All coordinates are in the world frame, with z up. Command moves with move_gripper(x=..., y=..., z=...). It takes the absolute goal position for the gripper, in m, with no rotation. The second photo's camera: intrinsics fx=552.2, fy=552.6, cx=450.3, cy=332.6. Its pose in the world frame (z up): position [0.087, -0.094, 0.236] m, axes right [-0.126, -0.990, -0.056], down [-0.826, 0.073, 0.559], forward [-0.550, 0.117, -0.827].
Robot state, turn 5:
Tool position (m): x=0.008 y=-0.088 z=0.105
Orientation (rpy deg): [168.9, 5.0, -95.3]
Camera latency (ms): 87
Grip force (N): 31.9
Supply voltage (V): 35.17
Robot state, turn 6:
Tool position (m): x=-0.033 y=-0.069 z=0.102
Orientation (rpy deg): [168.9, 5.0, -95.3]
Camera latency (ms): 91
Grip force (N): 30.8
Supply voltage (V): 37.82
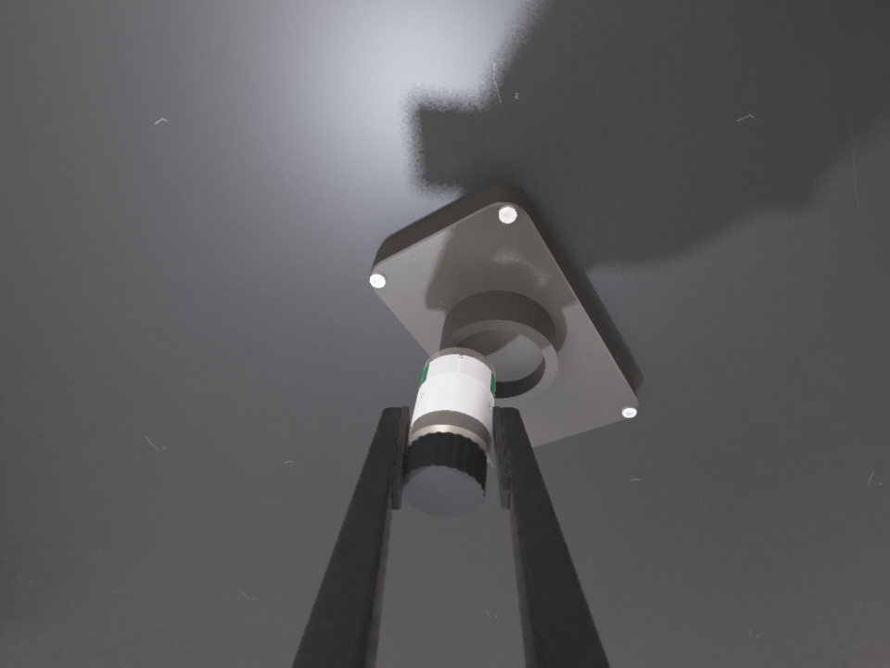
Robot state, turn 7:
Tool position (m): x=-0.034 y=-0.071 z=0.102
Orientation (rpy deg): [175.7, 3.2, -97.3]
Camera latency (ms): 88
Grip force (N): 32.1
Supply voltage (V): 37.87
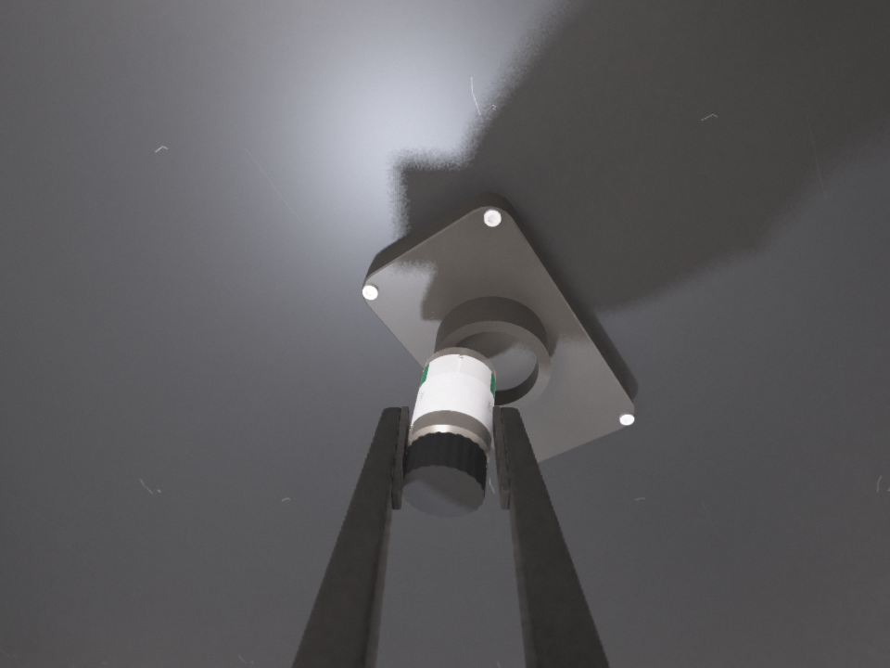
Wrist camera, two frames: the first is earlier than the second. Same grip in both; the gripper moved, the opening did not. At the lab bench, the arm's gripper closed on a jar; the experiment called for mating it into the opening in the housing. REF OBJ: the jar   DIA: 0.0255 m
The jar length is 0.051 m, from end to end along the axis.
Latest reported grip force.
32.1 N
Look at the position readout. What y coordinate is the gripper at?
-0.071 m
